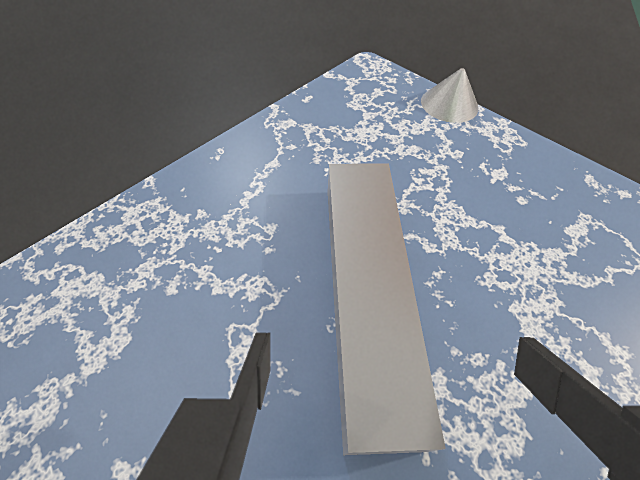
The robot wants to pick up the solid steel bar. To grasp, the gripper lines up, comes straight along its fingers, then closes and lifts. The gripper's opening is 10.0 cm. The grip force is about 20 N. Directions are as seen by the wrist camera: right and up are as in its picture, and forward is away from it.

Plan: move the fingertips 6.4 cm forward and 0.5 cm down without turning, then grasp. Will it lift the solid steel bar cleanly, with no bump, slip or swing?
No
